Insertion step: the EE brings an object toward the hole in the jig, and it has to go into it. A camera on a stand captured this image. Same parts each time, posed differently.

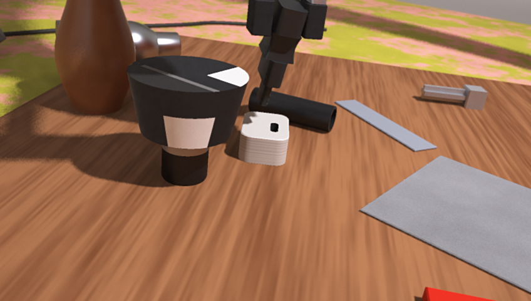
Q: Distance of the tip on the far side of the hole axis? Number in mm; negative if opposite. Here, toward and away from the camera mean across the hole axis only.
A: 3.9

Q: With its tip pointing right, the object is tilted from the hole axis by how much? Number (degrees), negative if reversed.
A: -10

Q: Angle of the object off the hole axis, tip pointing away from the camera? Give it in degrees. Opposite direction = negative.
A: 6

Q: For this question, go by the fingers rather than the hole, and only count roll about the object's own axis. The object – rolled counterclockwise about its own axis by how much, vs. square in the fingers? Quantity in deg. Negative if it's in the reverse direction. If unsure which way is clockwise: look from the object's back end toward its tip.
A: -1

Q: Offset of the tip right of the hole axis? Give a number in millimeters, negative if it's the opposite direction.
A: -8.4

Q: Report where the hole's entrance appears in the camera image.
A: (274, 127)

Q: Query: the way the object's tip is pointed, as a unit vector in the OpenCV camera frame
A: [-0.27, 0.82, 0.51]

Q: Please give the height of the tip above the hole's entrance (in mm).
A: 12.6

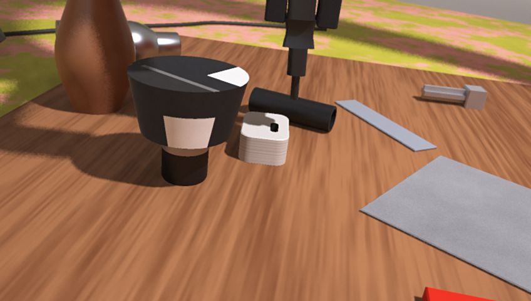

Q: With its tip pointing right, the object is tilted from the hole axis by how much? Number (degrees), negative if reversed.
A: 3

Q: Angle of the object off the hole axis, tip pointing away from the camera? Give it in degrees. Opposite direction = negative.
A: -1

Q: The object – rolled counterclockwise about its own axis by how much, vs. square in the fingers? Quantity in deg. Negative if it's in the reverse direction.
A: -2

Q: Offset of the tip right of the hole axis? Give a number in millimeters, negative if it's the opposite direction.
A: 8.1

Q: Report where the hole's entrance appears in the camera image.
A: (274, 127)

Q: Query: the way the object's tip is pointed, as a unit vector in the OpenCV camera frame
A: [-0.06, 0.91, 0.40]

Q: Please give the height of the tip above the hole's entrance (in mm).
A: 18.5

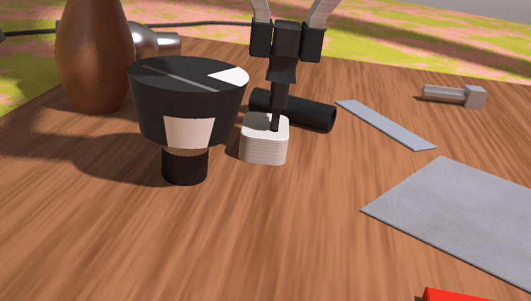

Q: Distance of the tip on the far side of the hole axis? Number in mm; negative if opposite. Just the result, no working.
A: 0.0

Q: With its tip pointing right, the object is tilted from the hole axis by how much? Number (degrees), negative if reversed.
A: 0

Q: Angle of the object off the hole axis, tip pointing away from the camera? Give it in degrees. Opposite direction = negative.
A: 0

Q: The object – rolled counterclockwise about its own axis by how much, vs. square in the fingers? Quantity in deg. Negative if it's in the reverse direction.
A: -5

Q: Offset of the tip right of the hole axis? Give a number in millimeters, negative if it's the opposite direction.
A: 0.0

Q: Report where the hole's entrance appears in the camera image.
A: (274, 127)

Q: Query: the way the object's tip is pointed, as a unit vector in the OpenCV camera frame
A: [-0.11, 0.90, 0.42]

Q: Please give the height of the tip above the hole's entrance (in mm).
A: 1.0

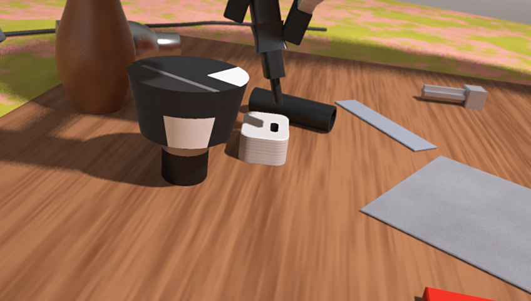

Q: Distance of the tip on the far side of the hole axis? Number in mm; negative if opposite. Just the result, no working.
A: -2.1

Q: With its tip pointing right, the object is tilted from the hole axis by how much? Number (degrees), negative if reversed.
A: 16

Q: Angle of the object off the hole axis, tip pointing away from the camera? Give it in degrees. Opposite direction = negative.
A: -11

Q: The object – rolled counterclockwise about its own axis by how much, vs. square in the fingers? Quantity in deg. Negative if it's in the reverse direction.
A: 3

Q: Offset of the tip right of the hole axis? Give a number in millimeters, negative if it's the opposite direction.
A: 0.4

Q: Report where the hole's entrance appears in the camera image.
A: (274, 127)

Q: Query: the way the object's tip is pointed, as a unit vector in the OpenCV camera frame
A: [0.15, 0.96, 0.22]

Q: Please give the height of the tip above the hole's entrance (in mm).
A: 14.5
